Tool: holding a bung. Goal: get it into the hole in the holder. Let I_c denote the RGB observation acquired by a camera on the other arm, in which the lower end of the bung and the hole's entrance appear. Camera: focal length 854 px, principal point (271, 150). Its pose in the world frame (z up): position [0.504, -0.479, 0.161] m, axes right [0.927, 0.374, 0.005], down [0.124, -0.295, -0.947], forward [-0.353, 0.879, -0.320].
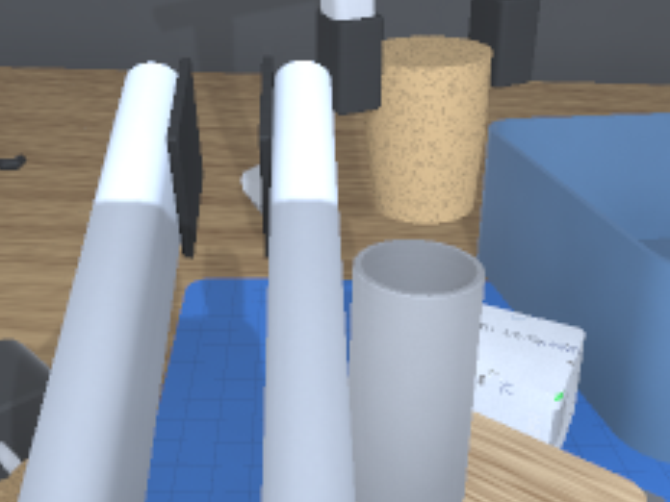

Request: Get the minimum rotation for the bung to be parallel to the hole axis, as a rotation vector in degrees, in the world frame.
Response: [-3, 2, 0]
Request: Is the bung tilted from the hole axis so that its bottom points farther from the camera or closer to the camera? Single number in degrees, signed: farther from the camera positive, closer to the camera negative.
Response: 2.2
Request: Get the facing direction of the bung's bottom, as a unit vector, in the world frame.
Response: [0.04, 0.05, -1.00]
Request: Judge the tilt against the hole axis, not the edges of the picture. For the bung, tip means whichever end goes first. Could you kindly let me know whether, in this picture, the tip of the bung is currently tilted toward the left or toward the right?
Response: The tip is tilted toward the right.
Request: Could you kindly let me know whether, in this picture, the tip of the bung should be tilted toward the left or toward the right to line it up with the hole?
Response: The tip should be tilted toward the left.
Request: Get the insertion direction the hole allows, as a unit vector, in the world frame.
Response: [0.00, 0.00, -1.00]
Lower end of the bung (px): (423, 202)
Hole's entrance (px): (418, 265)
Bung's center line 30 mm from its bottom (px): (425, 70)
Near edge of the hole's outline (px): (416, 292)
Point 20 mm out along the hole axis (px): (424, 183)
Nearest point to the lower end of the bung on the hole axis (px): (422, 202)
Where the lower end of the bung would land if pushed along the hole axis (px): (419, 265)
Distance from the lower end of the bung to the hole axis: 0.1 mm
